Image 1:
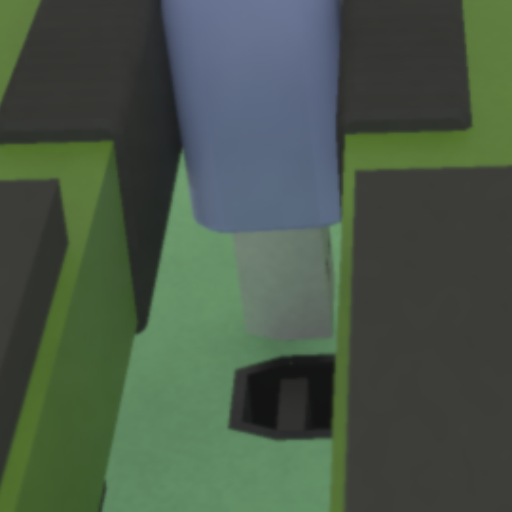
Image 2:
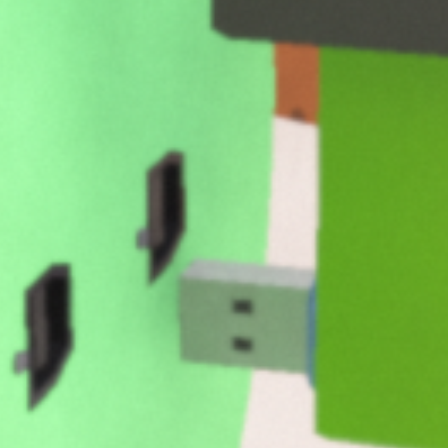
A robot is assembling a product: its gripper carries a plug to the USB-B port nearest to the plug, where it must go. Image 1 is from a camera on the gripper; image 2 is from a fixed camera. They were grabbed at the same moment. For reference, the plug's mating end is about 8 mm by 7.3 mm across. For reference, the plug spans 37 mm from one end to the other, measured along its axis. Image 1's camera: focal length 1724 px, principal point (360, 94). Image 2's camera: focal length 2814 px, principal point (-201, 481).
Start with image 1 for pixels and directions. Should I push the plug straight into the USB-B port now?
Not yet. Move the plug 0.7 mm left and 8.5 mm towards the camera. Then guide it straight in.

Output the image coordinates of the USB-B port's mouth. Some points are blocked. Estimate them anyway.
(291, 396)

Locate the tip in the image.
(291, 312)

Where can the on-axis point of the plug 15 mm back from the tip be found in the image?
(273, 164)

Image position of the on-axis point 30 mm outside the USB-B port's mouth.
(259, 76)

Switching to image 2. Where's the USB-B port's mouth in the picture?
(166, 210)

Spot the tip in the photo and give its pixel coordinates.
(191, 303)

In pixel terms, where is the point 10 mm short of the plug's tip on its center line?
(303, 314)

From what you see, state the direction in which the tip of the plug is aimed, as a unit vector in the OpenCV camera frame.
[-0.90, -0.12, 0.41]

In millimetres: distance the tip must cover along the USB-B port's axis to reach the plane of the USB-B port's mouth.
2.1 mm

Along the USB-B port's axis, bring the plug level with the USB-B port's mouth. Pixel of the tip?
(168, 301)

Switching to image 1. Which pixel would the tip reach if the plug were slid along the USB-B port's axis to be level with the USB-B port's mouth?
(293, 331)
